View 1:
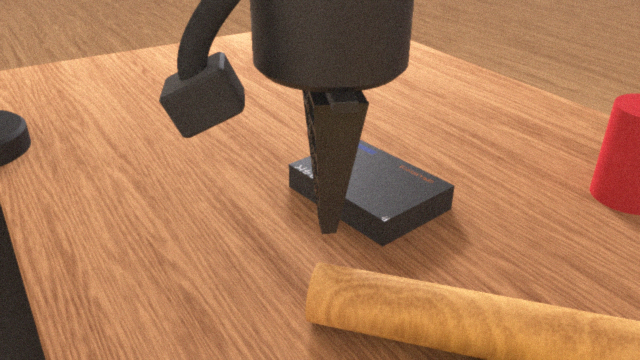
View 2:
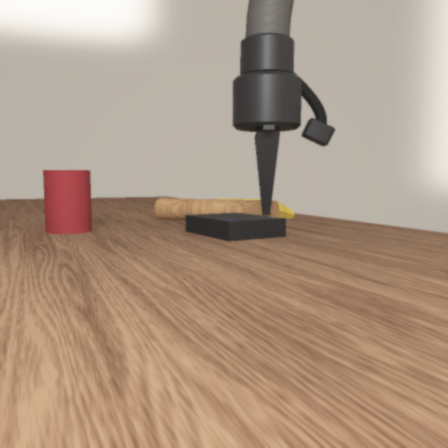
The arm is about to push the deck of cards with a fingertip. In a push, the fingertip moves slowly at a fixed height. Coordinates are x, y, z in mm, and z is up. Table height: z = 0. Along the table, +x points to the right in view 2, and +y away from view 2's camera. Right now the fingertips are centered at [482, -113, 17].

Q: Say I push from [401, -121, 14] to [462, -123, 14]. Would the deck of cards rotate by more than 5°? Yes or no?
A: Yes
